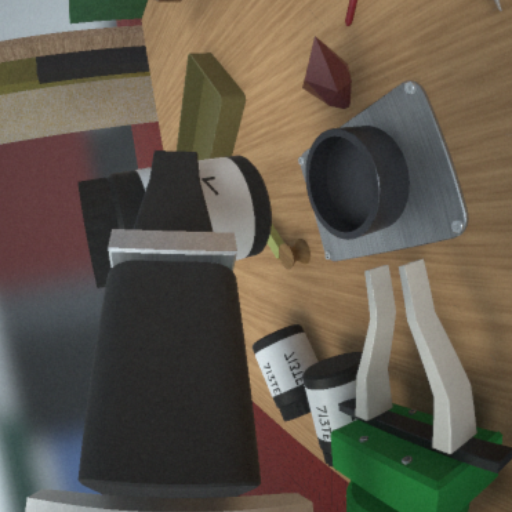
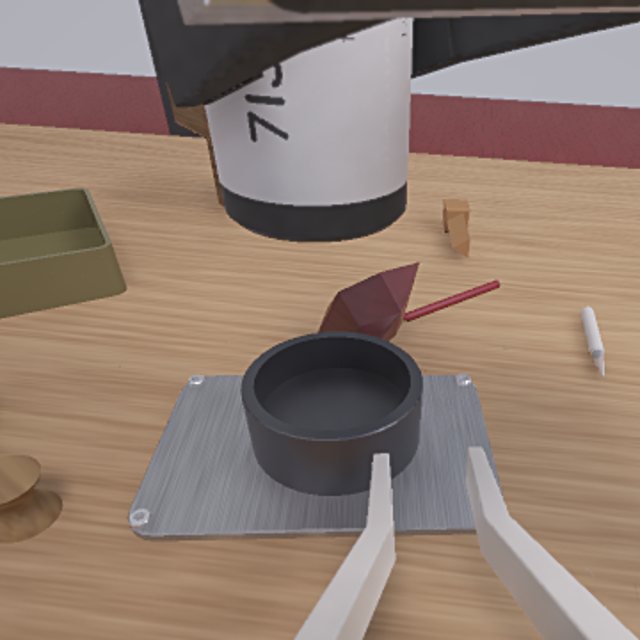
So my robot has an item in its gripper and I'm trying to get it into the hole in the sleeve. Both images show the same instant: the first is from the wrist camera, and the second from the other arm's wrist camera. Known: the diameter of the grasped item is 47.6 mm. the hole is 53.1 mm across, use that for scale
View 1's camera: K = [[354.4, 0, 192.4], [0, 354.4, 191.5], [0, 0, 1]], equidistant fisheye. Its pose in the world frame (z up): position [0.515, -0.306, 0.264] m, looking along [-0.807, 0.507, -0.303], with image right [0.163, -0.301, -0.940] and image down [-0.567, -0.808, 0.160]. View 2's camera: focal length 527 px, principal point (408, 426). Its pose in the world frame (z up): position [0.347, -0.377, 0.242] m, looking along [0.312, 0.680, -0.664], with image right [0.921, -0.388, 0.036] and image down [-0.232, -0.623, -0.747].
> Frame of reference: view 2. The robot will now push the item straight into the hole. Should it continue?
Yes. It's lined up and straight, so slide it straight in.
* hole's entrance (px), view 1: (338, 184)
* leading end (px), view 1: (247, 205)
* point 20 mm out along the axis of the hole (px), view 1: (309, 190)
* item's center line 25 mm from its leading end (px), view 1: (198, 214)
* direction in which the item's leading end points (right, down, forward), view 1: [0.94, -0.16, 0.30]
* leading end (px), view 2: (318, 210)
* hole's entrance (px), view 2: (333, 378)
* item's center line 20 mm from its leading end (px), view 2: (311, 126)
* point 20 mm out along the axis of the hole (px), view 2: (329, 327)
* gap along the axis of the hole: 56.7 mm
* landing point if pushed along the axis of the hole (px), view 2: (331, 380)
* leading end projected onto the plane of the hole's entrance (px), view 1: (337, 186)
